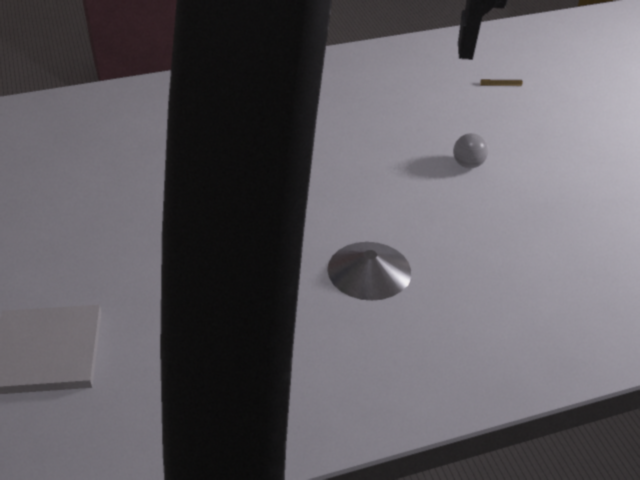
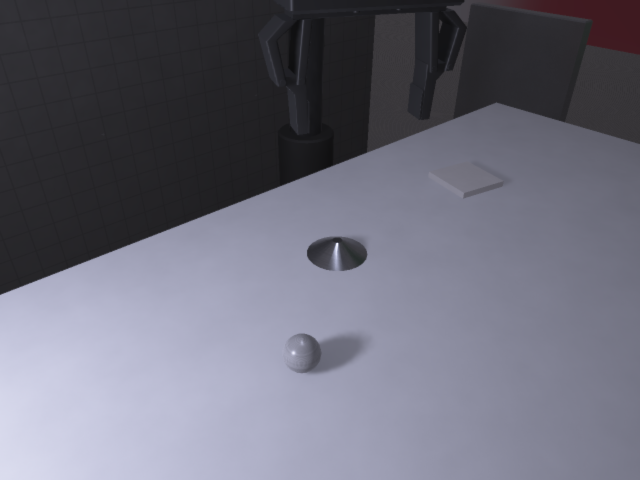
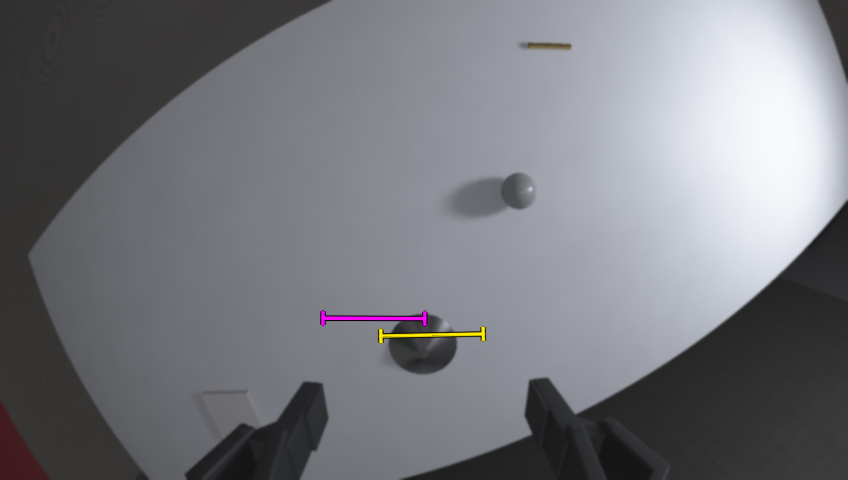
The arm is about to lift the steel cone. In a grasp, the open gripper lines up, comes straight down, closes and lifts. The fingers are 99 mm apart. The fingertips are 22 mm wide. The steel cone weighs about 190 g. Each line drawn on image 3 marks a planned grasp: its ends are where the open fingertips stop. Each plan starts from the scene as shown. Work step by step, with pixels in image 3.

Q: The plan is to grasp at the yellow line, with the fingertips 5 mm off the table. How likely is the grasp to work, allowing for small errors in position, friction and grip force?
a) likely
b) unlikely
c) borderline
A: Open fingertips: [380, 335] and [483, 333]
Way in: clear.
The fingers overlap it by 12 mm from their tips.
They meet a corner or a slope.
That's too steep for friction to hold.
Answer: b

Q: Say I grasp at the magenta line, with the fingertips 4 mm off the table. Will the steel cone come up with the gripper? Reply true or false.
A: Open fingertips: [323, 318] and [424, 318]
Way in: a finger hits the steel cone at [425, 330].
Answer: false
